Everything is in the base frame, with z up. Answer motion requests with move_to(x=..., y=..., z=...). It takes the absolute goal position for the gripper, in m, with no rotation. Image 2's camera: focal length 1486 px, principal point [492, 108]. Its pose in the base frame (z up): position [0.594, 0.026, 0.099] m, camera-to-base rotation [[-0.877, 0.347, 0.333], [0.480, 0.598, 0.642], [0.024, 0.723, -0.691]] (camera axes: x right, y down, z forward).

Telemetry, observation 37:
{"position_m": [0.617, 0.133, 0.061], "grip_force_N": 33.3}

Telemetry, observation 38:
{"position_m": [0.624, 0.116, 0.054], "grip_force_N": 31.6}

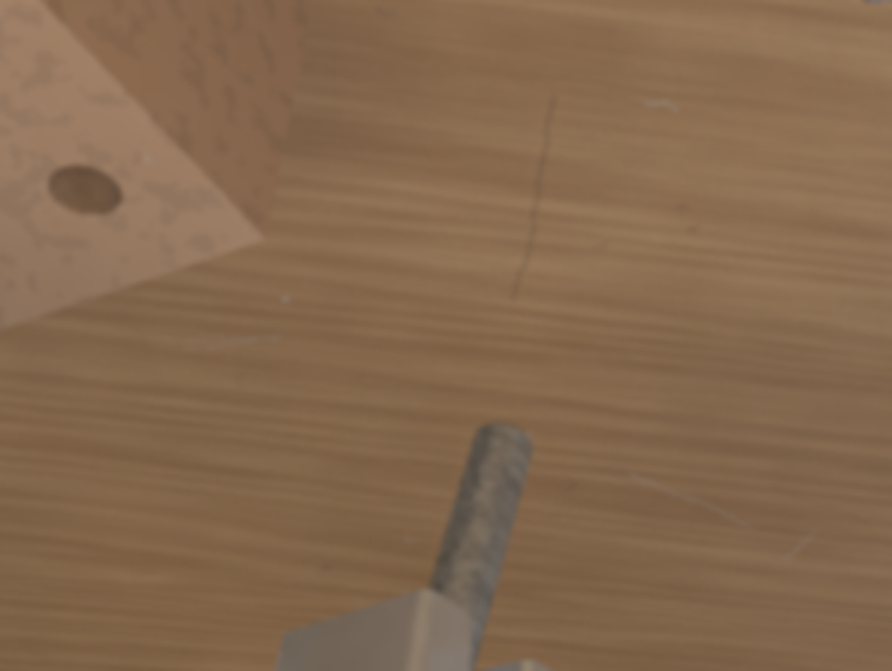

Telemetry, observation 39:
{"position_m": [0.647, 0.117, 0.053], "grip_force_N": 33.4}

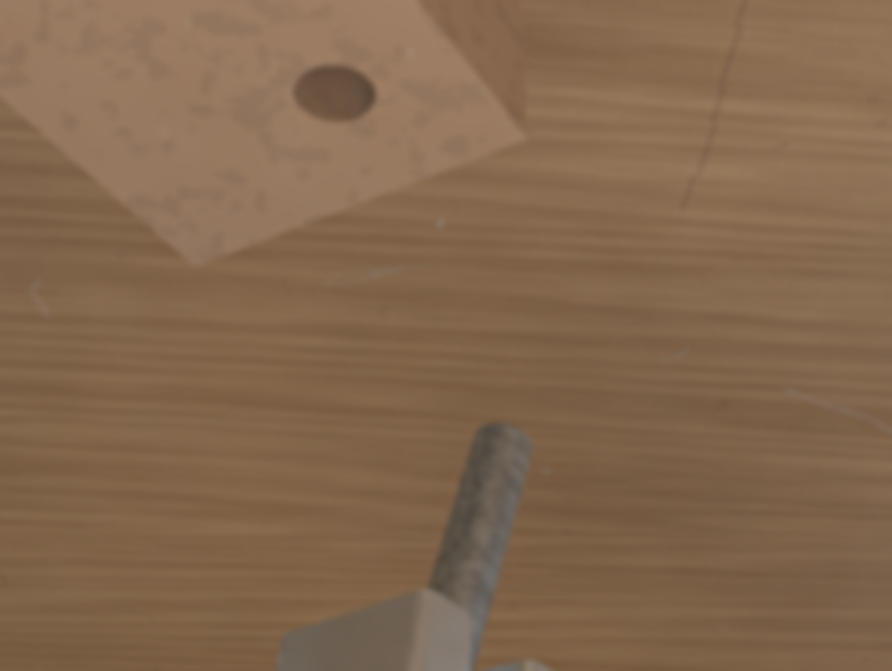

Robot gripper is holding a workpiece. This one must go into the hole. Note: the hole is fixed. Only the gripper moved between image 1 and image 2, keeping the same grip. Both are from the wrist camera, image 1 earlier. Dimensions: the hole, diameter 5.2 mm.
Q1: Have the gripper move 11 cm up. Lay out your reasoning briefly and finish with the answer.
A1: Now at [0.647, 0.117, 0.053]
Move by [0.000, 0.000, 0.110]
x: 0.647 + 0.000 = 0.647
y: 0.117 + 0.000 = 0.117
z: 0.053 + 0.110 = 0.163
Final answer: move_to(x=0.647, y=0.117, z=0.163)
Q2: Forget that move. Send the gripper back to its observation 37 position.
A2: move_to(x=0.617, y=0.133, z=0.061)
